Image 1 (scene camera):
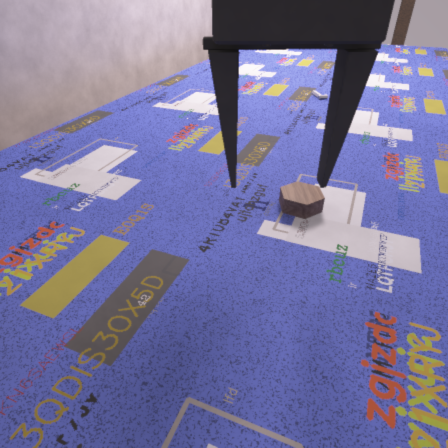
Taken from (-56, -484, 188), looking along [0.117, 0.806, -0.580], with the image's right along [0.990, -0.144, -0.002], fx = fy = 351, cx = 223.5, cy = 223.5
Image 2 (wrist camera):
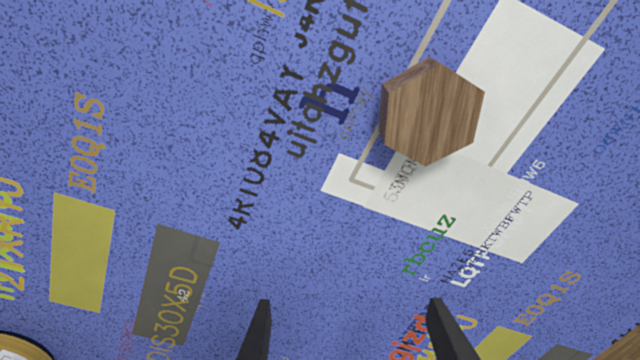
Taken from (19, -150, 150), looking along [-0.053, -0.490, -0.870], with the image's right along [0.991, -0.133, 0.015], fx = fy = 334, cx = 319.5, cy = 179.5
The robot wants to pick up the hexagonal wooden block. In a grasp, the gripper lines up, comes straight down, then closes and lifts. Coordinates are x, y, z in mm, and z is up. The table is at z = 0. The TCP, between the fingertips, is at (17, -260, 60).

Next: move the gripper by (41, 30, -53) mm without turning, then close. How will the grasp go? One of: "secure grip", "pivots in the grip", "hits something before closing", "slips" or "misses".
slips

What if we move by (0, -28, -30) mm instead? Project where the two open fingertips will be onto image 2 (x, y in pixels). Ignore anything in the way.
(288, 298) and (409, 297)

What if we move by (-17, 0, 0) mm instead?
(228, 314) and (384, 313)

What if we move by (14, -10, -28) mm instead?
(311, 272) and (439, 271)

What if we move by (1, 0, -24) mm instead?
(278, 266) and (413, 265)
